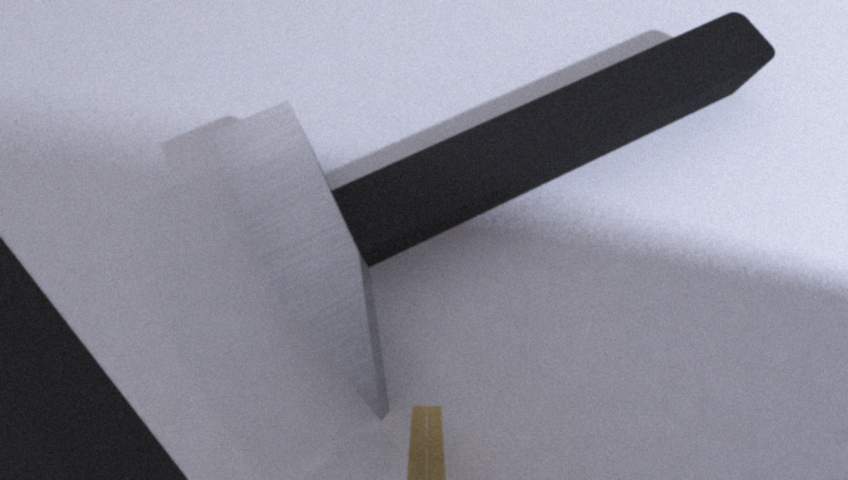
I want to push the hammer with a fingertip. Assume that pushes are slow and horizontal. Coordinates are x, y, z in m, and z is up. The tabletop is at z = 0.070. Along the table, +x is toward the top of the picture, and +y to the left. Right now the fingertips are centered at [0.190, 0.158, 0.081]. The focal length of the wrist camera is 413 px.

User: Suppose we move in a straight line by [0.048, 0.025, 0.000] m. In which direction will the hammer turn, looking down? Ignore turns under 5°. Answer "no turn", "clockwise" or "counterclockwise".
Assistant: clockwise
